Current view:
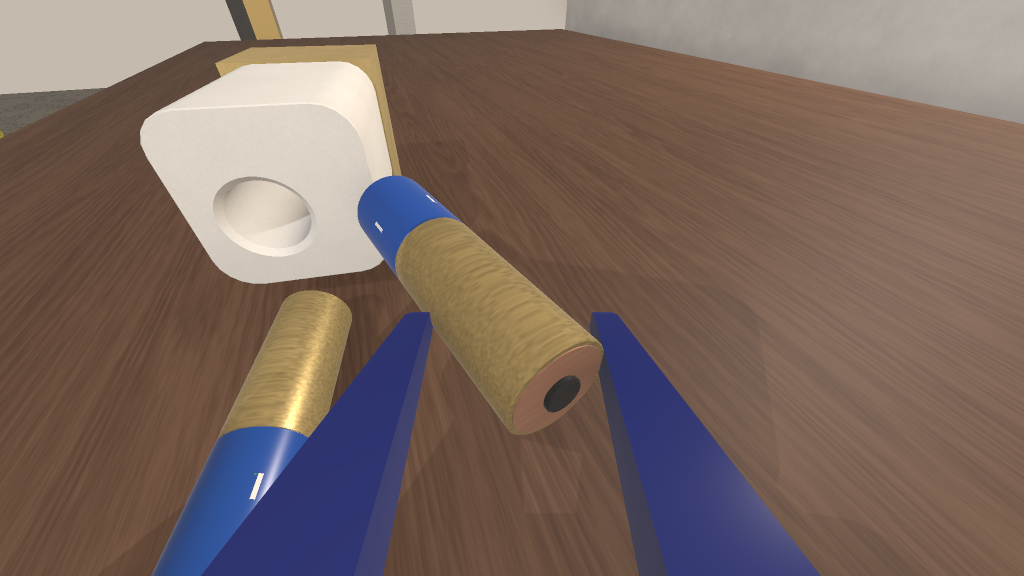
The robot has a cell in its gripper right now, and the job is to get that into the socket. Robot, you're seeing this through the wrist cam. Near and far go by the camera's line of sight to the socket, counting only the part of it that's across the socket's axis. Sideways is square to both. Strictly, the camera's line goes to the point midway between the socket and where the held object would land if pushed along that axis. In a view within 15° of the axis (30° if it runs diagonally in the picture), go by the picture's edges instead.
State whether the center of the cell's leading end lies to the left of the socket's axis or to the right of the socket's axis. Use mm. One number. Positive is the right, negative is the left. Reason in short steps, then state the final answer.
Tip at (393, 210), socket at (267, 219)
Gap along the axis ≈ 3.3 mm
Pushed straight in, it lands at (394, 204)
Its miss has a component of 117.0 px to the right
Scale that way ≈ 4.43 px/mm
Offset = 117.0 / 4.43 = 26.4 mm
Answer: 26.4

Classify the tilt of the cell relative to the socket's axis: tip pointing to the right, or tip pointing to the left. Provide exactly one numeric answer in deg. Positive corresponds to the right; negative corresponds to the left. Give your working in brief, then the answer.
Tip at (393, 210)
50 mm back along its center line: (502, 328)
If it were straight, that would be at (389, 361)
The difference has a component of 95.5 px to the right
At about 5.83 px/mm, that's 95.5 / 5.83 = 16.4 mm
Its tail end leans asin(16.4 / 50) = 19° that way, so its tip points to the left
Answer: -19

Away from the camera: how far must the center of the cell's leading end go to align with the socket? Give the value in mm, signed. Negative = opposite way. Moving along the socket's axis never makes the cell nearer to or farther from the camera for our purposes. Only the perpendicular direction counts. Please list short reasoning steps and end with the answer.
Tip at (393, 210), socket at (267, 219)
Gap along the axis ≈ 3.3 mm
Pushed straight in, it lands at (394, 204)
Its miss has a component of 53.5 px nearer to the camera
Scale that way ≈ 3.42 px/mm
Offset = 53.5 / 3.42 = 15.6 mm
Answer: 15.6

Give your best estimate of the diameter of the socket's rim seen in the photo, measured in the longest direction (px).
92

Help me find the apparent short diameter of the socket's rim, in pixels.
64

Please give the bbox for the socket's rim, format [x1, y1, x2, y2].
[221, 183, 310, 251]

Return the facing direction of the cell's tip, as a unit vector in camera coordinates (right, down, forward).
[-0.57, -0.53, 0.62]
